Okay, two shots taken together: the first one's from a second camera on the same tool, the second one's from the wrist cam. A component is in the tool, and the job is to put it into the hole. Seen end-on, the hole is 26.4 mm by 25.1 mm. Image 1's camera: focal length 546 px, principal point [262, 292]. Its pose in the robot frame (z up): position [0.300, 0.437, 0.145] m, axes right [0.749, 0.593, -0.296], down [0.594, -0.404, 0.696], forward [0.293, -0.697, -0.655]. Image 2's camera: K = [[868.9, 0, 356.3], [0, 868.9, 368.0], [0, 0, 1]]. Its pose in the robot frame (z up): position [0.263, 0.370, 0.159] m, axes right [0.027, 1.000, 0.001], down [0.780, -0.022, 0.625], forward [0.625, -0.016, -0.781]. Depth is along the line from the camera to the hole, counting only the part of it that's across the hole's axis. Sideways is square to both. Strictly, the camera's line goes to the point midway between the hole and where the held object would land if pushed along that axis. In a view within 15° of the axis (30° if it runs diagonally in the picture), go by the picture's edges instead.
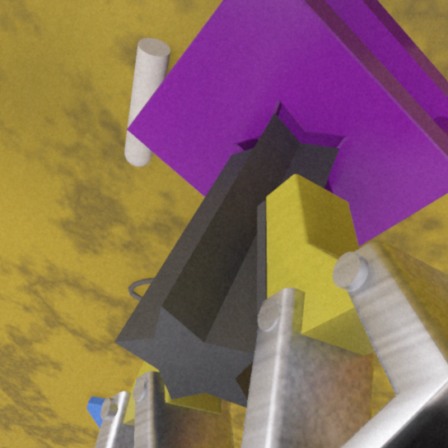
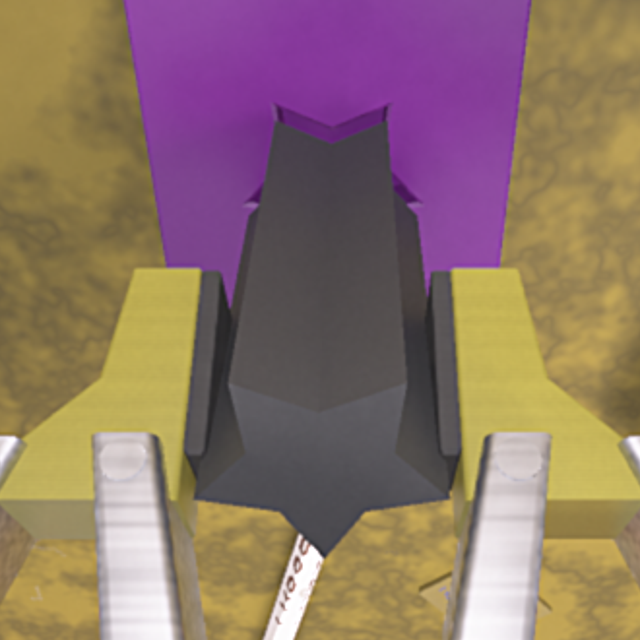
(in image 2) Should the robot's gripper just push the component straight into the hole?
Yes. It's lined up and straight, so guide it straight in.
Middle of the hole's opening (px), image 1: [291, 158]
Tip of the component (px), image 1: [287, 167]
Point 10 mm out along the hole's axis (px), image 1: [279, 182]
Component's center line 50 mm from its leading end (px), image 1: [209, 327]
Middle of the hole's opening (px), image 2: [333, 178]
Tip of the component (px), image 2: [332, 190]
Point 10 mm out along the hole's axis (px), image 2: [331, 210]
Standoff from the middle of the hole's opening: 3.9 mm
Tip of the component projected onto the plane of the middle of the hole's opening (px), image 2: [333, 178]
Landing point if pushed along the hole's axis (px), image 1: [291, 158]
